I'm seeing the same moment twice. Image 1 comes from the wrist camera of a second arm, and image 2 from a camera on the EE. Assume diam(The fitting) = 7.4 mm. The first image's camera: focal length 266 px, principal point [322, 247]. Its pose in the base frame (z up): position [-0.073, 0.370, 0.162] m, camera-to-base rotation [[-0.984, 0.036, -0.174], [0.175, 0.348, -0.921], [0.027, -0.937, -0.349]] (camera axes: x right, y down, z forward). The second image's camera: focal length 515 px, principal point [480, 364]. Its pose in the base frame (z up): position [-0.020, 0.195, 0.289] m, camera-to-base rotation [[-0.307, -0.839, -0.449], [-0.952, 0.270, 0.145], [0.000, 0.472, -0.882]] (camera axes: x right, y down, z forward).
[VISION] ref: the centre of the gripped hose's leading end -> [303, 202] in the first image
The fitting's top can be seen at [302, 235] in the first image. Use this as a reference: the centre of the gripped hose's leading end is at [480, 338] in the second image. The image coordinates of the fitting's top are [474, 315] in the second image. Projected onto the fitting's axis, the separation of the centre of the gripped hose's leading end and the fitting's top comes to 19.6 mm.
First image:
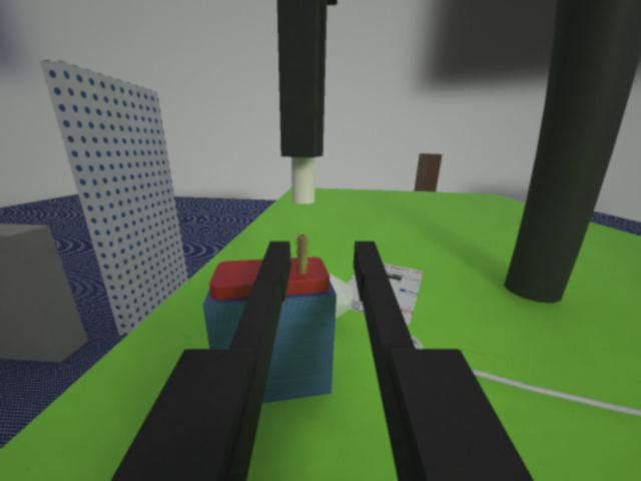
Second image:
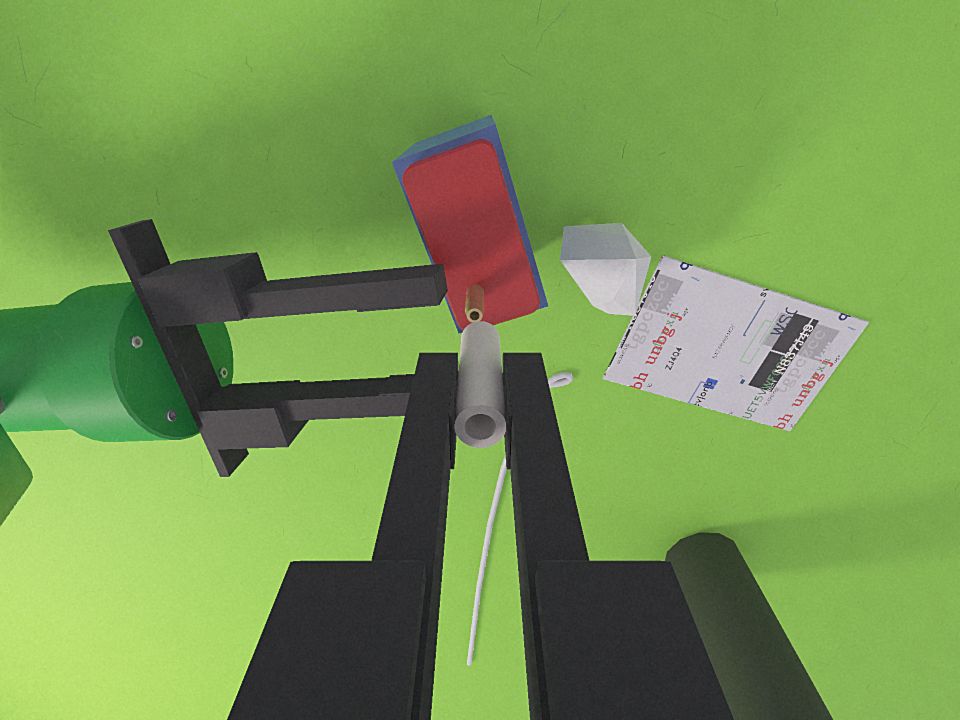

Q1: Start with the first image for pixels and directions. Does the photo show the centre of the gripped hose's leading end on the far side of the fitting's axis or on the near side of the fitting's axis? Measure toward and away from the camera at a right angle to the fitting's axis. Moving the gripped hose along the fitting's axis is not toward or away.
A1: Far side

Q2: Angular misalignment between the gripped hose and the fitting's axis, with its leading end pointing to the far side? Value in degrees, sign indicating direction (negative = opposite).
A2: 0
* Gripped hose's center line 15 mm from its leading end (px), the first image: [303, 175]
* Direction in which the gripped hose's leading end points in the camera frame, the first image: [-0.03, 0.94, 0.35]
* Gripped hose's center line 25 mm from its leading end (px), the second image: [480, 375]
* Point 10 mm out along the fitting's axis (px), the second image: [474, 326]
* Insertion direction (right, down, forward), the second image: [0.00, -0.47, 0.88]
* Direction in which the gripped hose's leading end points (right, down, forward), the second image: [0.00, -0.47, 0.88]
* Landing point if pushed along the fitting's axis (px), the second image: [480, 315]
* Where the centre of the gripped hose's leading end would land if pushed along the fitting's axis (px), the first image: [303, 234]
